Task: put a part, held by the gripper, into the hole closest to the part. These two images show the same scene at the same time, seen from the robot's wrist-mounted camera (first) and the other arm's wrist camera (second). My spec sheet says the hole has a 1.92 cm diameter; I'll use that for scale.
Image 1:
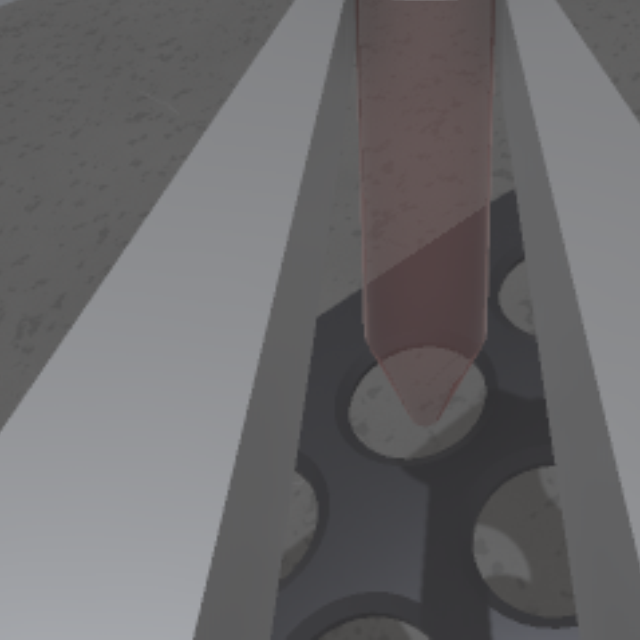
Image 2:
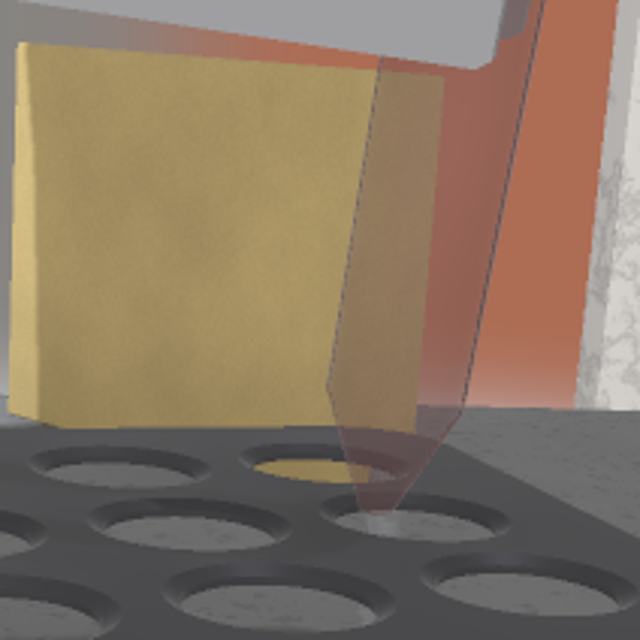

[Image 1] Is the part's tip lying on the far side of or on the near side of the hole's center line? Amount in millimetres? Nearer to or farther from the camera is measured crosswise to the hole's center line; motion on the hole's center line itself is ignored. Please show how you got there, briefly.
Image 1: tip at [425, 415], hole at [415, 392]
Image 2: tip at [375, 508], hole at [415, 515]
Let g be the gap along the axis, d the offset away from image 1's camera, and s the offset to the right in image 1
s ≈ 0.5 mm
In image 1 it looks -3.1 mm out along the axis: 0.67 g + 0.75 d = -3.1
In image 2 it looks 0.4 mm out along the axis: 0.97 g + 0.01 d - 0.24 s = 0.4
Solving: g = 0.6 mm, d = -4.7 mm
=> near side, 4.7 mm

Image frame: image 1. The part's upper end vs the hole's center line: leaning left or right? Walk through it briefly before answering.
Tip at [425, 415]
50 mm back along its center line: [425, 72]
If it were straight, that would be at [343, 106]
The difference has a component of 89.9 px right
At about 8.92 px/mm, that's 89.9 / 8.92 = 10.1 mm
Its upper end leans asin(10.1 / 50) = 12° that way, so its tip points left
=> right

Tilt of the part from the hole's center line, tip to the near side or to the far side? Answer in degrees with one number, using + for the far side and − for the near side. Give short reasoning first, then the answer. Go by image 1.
If it were straight, the part would be seen about 41° from end-on
It's seen about 47° from end-on
Its upper end leans 47 - 41 = 6° to the far side, so its tip points to the near side
=> -6

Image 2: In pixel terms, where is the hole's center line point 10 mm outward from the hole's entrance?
[422, 431]

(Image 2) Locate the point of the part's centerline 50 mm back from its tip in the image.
[453, 77]

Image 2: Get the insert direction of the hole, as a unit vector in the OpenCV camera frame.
[-0.08, 0.96, 0.25]

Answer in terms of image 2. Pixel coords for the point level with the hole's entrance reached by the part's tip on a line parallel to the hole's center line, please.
[375, 513]

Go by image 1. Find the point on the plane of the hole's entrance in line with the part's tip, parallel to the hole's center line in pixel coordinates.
[426, 418]

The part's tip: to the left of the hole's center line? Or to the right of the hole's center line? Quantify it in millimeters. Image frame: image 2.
left, 4.7 mm
